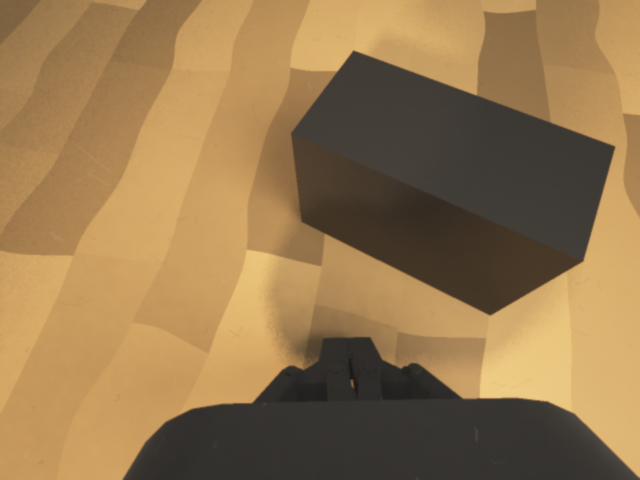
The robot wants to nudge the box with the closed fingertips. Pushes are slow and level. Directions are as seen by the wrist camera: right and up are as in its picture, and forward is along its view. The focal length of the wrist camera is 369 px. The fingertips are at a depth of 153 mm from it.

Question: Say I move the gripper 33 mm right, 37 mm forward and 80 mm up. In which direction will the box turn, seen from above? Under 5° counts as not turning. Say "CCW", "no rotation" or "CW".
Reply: CW
